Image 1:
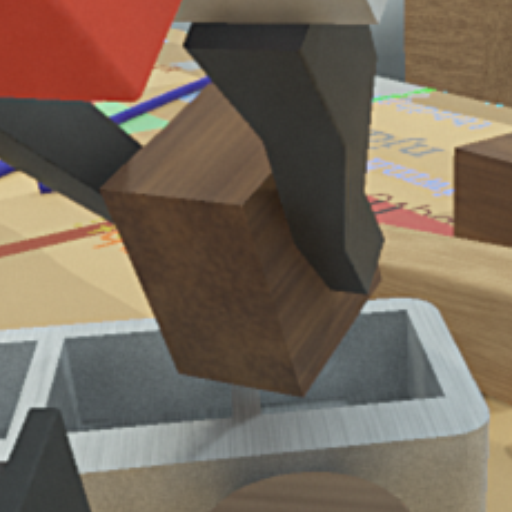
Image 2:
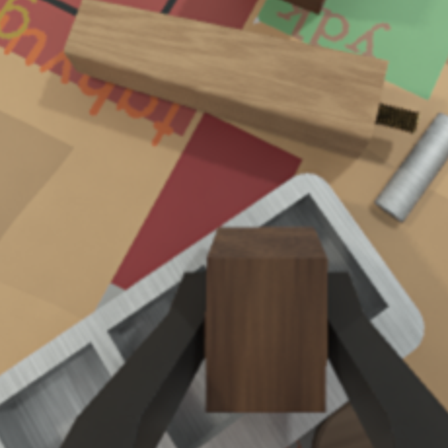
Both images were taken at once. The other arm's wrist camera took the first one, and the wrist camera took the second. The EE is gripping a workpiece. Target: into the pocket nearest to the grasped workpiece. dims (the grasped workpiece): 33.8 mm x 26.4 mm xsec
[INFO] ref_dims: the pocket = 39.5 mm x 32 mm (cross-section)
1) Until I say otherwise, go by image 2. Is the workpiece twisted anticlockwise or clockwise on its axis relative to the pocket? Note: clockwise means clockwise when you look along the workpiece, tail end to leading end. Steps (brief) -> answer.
Across its leading end, its midline runs from x=217, y=287 to x=313, y=288
Matched to the pocket, that would run from x=225, y=314 to x=305, y=261
So it's rolled about 35° clockwise
Answer: clockwise

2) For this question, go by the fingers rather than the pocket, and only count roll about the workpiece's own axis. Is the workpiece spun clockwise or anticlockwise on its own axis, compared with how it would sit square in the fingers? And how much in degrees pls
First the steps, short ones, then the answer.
Across its leading end, its midline runs from x=217, y=287 to x=313, y=288
Square in the fingers, that would run from x=217, y=288 to x=313, y=287
So it's rolled about 1° clockwise
Answer: 1 degree clockwise

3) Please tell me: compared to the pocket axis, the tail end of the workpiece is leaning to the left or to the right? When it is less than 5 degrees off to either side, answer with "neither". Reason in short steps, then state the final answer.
Leading end at x=265, y=287
30 mm back along its center line: x=266, y=322
If it were straight, that would be at x=269, y=282
The difference has a component of 2.8 px to the left
At about 4.31 px/mm, that's 2.8 / 4.31 = 0.6 mm
Its tail end leans asin(0.6 / 30) = 1° that way, so its leading end points to the right
Answer: neither

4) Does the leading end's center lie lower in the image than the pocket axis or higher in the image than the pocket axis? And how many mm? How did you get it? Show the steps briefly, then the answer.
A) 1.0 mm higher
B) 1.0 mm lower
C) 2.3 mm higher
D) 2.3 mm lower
Leading end at x=265, y=287, pocket at x=303, y=280
Gap along the axis ≈ 5.4 mm
Pushed straight in, it lands at x=264, y=288
Its miss has a component of 8.2 px toward the bottom of the picture
Scale that way ≈ 3.62 px/mm
Offset = 8.2 / 3.62 = 2.3 mm
Answer: D

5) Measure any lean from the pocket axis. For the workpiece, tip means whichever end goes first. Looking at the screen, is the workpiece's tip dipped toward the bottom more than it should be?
No
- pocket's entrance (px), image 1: x=341, y=356
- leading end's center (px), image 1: x=282, y=325
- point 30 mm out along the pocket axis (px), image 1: x=333, y=200
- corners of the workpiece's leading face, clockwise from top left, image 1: x=265, y=264, x=382, y=280, x=303, y=398, x=178, y=374
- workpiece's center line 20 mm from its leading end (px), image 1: x=255, y=237
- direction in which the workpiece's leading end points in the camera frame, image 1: [0.15, 0.68, 0.71]
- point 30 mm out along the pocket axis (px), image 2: x=313, y=274
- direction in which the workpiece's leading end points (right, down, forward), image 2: [-0.01, -0.01, 1.00]
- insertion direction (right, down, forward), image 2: [-0.04, 0.28, 0.96]
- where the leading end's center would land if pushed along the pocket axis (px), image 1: x=285, y=351

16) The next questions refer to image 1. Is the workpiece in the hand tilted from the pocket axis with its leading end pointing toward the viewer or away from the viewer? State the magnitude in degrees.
14 degrees away

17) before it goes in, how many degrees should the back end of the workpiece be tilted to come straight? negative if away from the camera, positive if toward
-14°
